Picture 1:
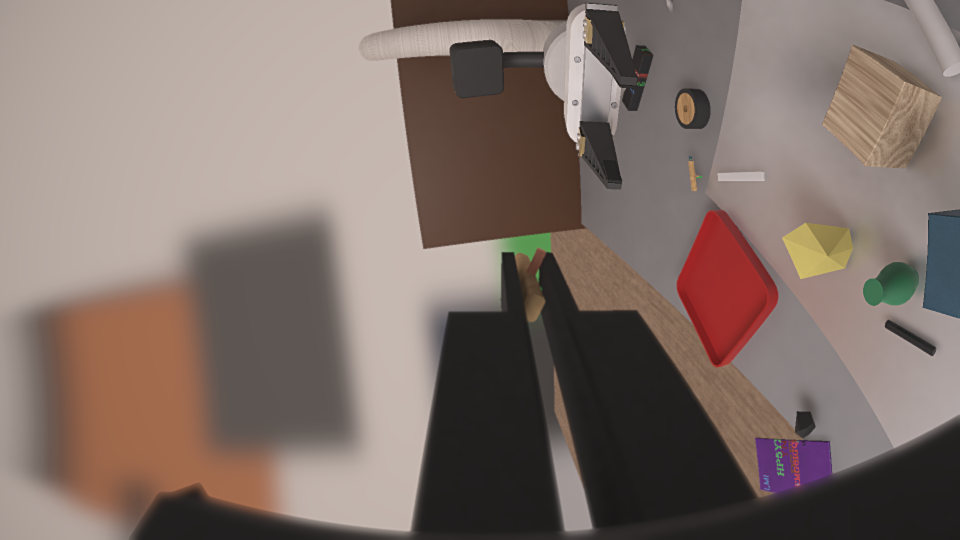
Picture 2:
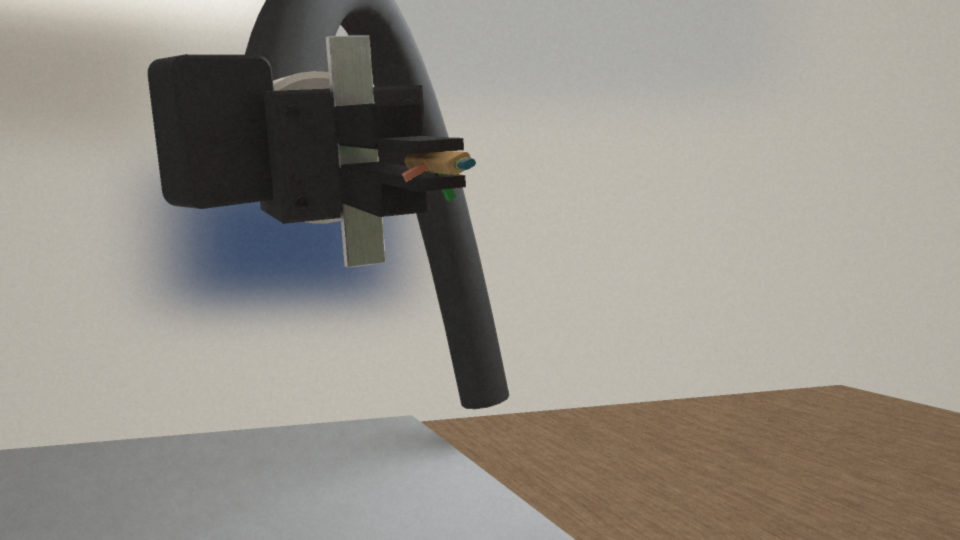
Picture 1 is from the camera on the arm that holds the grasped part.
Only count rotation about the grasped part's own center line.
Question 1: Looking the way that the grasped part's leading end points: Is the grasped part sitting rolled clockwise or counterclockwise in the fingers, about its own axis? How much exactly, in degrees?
clockwise, 22°

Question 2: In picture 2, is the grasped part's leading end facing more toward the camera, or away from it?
toward

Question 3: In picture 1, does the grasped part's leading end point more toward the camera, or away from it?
away

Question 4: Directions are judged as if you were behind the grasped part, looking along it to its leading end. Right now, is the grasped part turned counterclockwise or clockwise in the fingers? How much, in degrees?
clockwise, 22°
